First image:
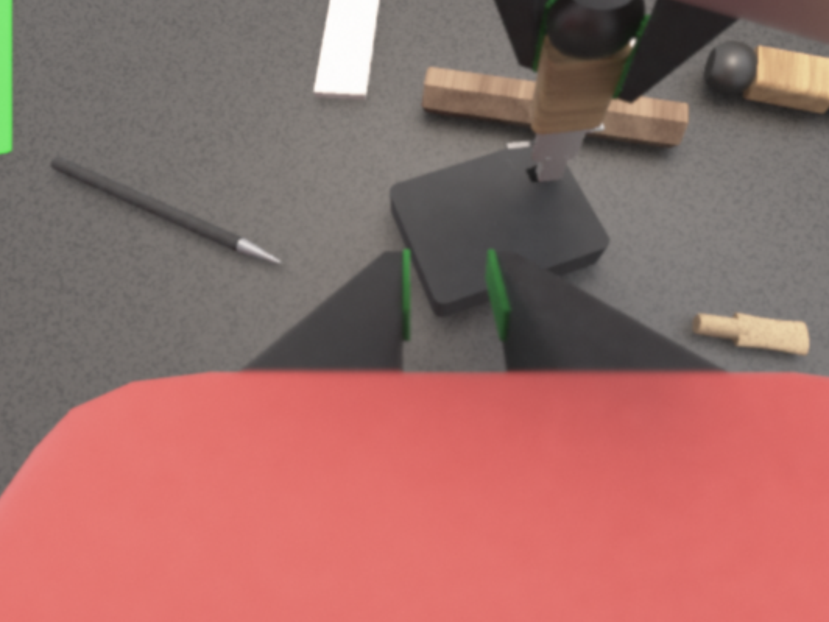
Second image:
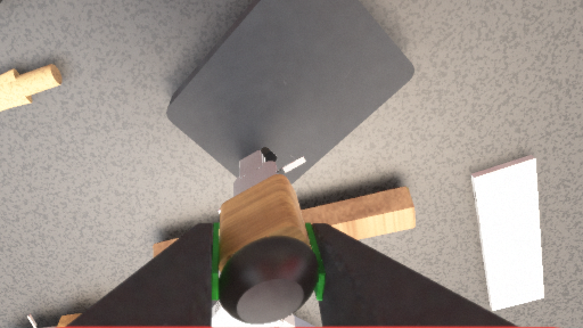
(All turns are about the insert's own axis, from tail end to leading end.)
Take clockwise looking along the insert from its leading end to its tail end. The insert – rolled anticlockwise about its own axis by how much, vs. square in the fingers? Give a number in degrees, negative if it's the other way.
-31
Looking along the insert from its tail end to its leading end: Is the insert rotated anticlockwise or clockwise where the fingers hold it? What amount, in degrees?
Anticlockwise, 31°
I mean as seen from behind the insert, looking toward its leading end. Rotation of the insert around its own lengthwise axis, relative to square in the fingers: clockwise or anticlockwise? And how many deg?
Anticlockwise, 31°
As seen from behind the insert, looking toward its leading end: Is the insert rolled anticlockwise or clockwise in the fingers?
Anticlockwise
